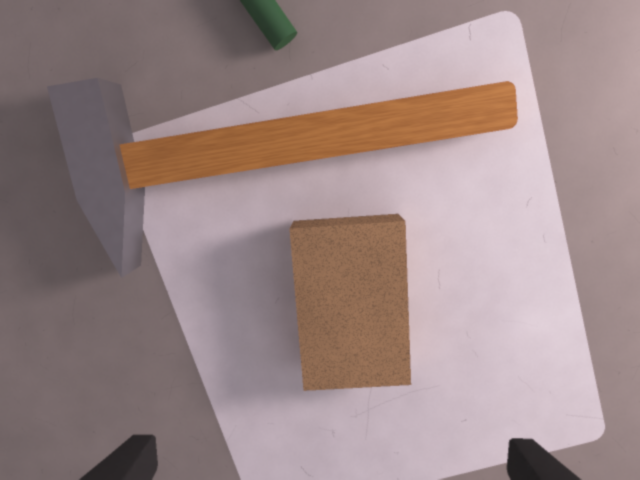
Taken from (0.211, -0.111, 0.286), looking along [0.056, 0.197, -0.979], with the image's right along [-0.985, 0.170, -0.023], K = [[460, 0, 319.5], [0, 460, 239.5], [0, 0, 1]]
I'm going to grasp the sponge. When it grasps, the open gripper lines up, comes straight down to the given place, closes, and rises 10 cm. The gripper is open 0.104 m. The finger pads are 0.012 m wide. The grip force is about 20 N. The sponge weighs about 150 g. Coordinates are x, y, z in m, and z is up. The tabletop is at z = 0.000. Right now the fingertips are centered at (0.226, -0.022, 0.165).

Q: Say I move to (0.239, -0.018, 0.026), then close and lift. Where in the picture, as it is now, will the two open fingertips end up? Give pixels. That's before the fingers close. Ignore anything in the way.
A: (222, 309) and (397, 309)

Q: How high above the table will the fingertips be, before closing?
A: 0.026 m

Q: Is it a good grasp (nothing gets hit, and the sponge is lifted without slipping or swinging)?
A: No.
